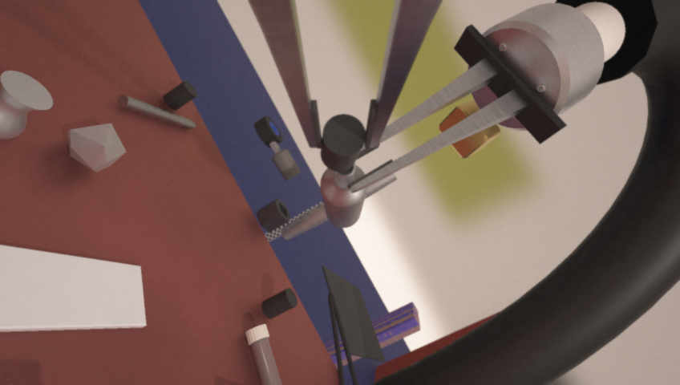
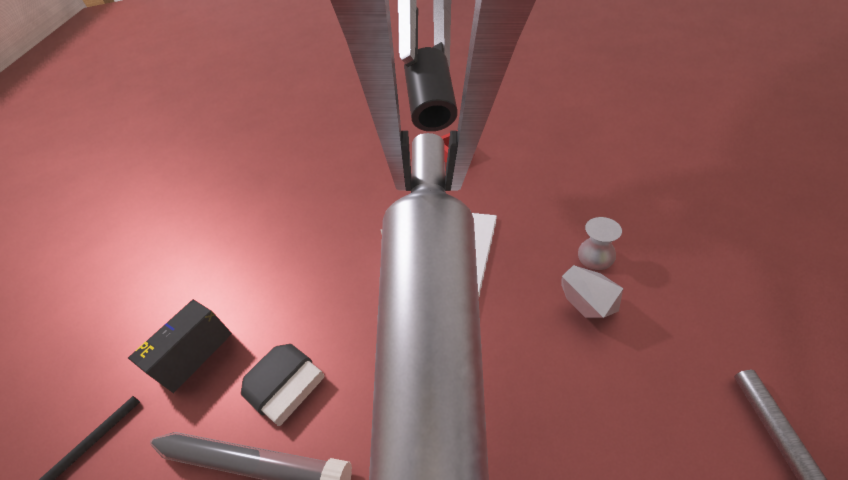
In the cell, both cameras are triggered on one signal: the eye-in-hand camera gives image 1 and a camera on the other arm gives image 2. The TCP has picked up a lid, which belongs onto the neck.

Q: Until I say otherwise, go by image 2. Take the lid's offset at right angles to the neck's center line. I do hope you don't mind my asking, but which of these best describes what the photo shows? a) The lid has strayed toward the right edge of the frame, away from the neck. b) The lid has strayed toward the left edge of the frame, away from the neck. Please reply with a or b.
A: a

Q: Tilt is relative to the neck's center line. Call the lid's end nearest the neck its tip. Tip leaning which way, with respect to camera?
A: Away from the camera.

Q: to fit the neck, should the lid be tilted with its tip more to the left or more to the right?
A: left

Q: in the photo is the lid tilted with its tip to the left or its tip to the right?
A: right

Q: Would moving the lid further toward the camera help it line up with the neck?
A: Yes

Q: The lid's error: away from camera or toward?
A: Away from the camera.

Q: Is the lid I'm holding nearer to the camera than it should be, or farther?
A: It's farther than it should be.
